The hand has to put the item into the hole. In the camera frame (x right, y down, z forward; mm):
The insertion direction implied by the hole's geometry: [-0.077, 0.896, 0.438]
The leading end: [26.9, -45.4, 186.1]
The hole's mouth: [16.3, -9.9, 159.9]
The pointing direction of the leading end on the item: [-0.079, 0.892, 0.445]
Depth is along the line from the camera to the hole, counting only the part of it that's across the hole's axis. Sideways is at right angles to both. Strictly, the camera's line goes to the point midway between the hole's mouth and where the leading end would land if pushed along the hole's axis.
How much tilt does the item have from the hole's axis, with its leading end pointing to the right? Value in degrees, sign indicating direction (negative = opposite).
0

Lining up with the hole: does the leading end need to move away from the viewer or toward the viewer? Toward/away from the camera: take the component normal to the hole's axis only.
toward

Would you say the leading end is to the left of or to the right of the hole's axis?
right
